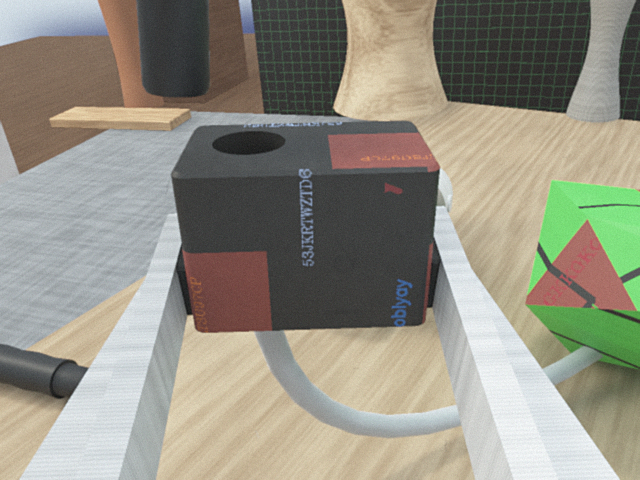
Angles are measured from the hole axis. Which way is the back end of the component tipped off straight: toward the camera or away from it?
The back end is tipped away from the camera.
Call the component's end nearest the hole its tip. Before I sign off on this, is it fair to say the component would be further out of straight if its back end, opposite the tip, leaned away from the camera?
Yes
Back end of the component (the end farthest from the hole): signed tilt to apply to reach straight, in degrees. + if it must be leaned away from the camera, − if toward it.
-2°
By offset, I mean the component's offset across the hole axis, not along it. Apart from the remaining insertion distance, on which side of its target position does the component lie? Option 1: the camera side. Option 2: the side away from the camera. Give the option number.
2
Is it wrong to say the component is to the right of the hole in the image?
Yes
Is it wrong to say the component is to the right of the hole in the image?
Yes
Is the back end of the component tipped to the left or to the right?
right
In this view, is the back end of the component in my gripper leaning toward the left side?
No
